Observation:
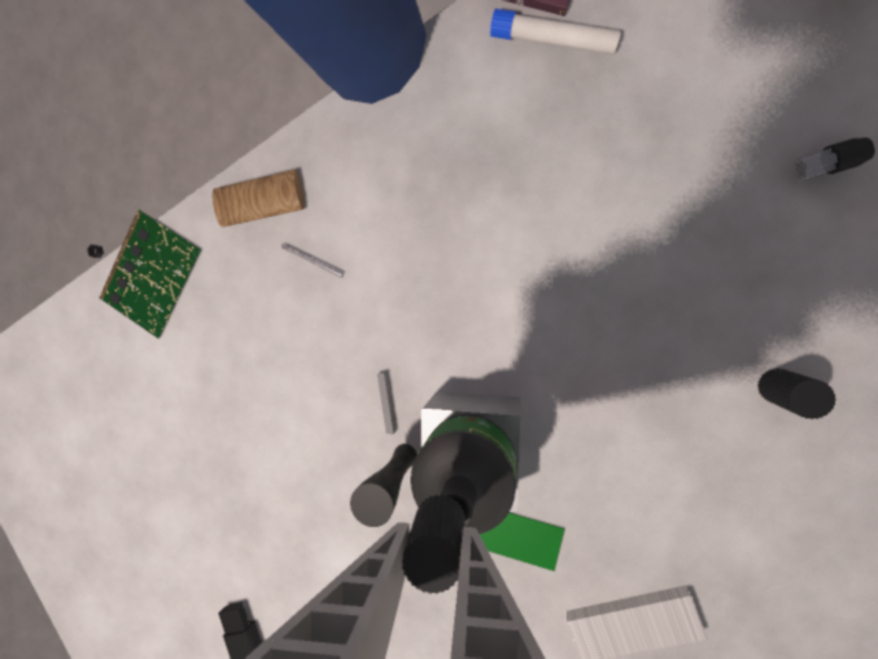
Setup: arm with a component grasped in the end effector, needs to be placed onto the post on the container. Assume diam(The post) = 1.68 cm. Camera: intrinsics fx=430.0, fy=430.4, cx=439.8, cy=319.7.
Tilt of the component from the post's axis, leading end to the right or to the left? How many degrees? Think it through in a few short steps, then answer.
Leading end at [440, 519]
30 mm back along its center line: [432, 561]
If it were straight, that would be at [424, 563]
The difference has a component of 6.1 px to the right
At about 2.83 px/mm, that's 6.1 / 2.83 = 2.2 mm
Its tail end leans asin(2.2 / 30) = 4° that way, so its leading end points to the left
So: 4 degrees left
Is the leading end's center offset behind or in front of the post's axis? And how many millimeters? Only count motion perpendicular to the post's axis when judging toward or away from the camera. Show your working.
Leading end at [440, 519], post at [453, 511]
Gap along the axis ≈ 12.1 mm
Pushed straight on, it lands at [445, 505]
Its miss has a component of 2.4 px toward the viewer
Scale that way ≈ 2.07 px/mm
Offset = 2.4 / 2.07 = 1.2 mm
So: 1.2 mm in front
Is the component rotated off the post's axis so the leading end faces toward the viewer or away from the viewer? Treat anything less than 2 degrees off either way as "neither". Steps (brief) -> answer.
If it were straight, the component would be seen about 31° from end-on
It's seen about 28° from end-on
Its tail end leans 31 - 28 = 3° toward the viewer, so its leading end points away from the viewer
So: away
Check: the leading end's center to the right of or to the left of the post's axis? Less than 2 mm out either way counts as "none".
left
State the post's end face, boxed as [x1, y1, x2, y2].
[435, 493, 472, 528]
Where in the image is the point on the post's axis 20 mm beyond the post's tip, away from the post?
[446, 536]
